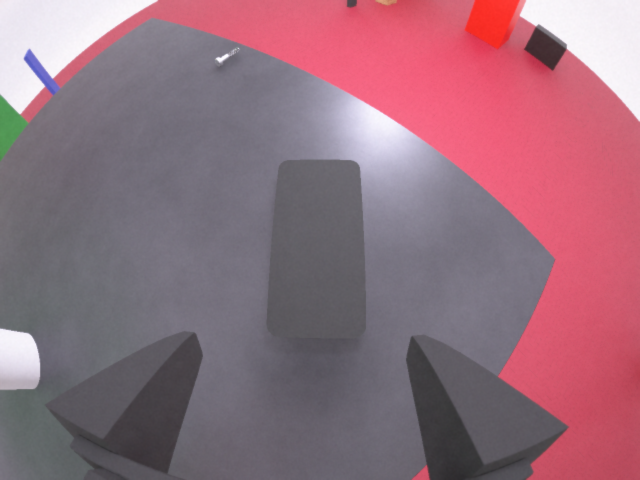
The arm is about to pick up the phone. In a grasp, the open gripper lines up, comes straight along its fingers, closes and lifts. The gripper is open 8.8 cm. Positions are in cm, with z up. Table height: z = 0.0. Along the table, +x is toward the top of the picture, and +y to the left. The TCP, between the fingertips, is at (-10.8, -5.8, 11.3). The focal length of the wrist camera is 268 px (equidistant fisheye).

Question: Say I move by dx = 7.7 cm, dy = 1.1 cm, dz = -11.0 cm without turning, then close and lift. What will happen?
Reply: A finger hits the phone on the way in.

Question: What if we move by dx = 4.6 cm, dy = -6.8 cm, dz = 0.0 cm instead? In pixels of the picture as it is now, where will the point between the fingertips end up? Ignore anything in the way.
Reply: (449, 240)

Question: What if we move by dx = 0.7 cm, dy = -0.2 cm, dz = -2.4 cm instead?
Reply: (308, 334)

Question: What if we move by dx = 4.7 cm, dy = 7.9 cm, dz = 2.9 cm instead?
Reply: (113, 218)

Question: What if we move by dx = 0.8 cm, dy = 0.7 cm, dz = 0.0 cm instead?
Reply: (283, 331)
